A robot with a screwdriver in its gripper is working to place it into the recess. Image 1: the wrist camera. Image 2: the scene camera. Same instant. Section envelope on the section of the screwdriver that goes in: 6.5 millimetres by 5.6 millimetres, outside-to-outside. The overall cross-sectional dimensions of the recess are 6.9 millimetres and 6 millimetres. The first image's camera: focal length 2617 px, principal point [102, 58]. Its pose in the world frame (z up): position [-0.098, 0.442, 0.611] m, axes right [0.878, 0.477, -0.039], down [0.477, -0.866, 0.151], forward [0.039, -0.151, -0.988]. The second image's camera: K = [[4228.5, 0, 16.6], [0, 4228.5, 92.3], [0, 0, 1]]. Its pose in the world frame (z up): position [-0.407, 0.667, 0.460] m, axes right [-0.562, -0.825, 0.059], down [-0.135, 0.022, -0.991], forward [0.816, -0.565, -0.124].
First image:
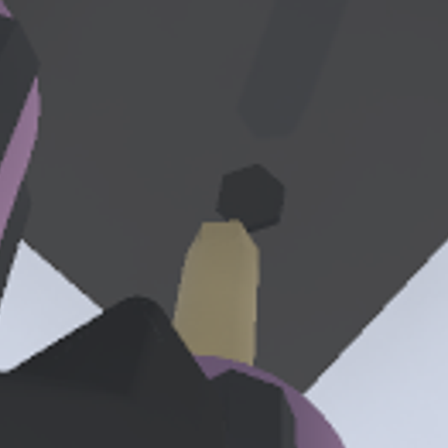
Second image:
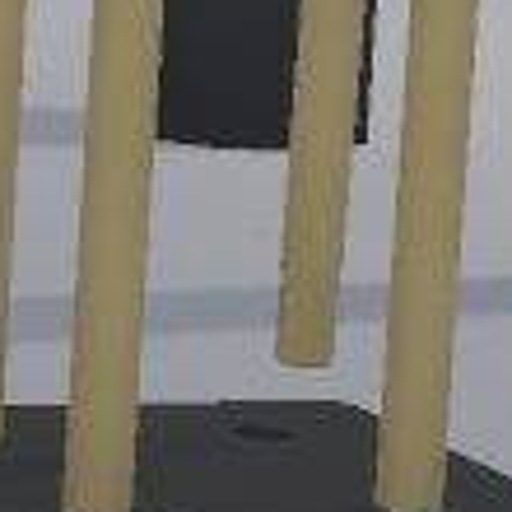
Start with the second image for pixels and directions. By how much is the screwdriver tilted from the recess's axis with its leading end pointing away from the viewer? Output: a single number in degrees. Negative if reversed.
+2

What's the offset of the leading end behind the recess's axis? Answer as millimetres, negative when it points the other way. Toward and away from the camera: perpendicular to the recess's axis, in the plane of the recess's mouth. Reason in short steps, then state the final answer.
Leading end at [303, 362], recess at [262, 433]
Gap along the axis ≈ 7.3 mm
Pushed straight in, it lands at [298, 431]
Its miss has a component of 3.9 px away from the viewer
Scale that way ≈ 1.93 px/mm
Offset = 3.9 / 1.93 = 2.0 mm
So: +2.0

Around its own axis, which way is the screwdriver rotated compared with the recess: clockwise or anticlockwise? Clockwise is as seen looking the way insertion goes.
Clockwise
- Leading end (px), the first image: [223, 251]
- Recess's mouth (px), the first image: [251, 199]
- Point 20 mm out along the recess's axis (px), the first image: [255, 247]
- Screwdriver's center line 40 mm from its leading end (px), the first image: [211, 352]
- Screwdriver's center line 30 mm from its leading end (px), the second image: [327, 76]
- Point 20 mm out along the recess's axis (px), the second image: [275, 241]
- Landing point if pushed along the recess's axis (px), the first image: [222, 233]
